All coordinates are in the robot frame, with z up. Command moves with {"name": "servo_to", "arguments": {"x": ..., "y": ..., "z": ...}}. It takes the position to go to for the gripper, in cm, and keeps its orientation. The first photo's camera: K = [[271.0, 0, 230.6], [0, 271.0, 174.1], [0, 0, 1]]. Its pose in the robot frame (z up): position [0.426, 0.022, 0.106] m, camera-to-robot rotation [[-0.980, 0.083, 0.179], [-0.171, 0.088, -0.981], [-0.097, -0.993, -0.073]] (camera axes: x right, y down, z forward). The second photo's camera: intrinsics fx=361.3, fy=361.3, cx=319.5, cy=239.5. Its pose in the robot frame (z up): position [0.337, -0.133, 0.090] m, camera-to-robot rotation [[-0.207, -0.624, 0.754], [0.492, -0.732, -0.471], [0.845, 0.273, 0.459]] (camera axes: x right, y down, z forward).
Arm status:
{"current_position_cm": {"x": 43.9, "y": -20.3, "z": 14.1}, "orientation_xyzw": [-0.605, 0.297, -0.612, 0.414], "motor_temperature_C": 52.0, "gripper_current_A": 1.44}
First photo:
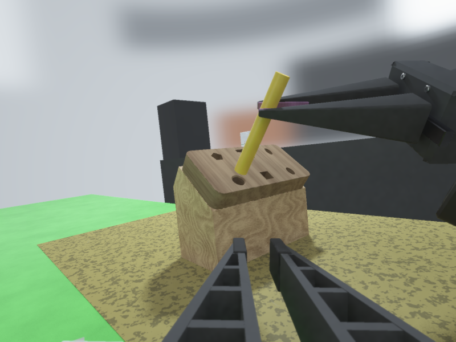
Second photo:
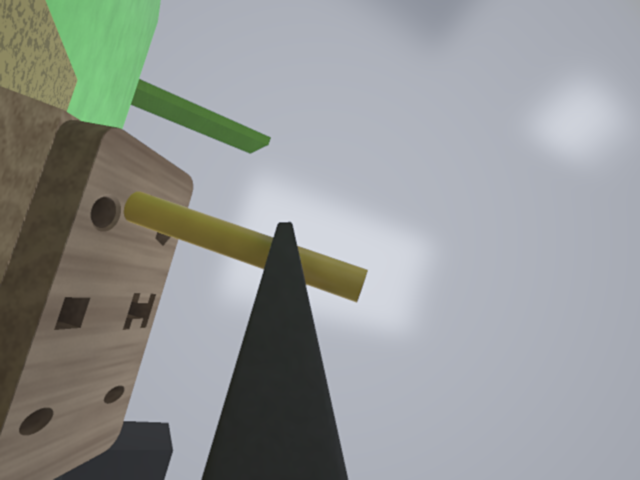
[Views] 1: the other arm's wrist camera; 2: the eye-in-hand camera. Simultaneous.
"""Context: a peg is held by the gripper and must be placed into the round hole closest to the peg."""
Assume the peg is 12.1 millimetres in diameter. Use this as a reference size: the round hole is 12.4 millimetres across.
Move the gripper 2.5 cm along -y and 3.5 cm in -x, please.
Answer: {"name": "servo_to", "arguments": {"x": 40.4, "y": -22.8, "z": 14.1}}
